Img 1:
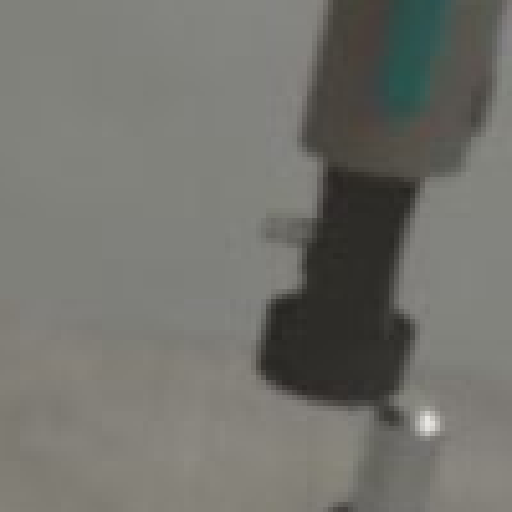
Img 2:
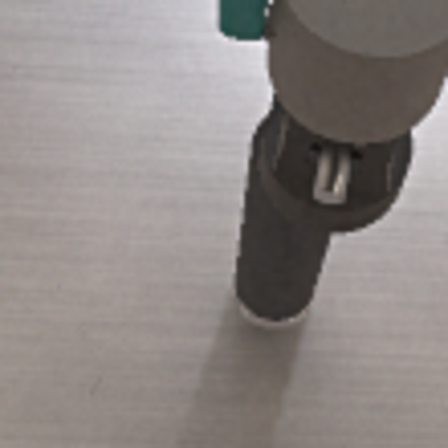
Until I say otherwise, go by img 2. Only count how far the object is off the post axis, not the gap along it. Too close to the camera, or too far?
Too close.

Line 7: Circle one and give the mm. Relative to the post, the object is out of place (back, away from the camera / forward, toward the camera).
Forward, toward the camera, 12.7 mm

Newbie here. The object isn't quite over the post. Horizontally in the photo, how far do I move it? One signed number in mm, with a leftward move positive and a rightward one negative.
+4.9 mm

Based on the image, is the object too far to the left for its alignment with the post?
No
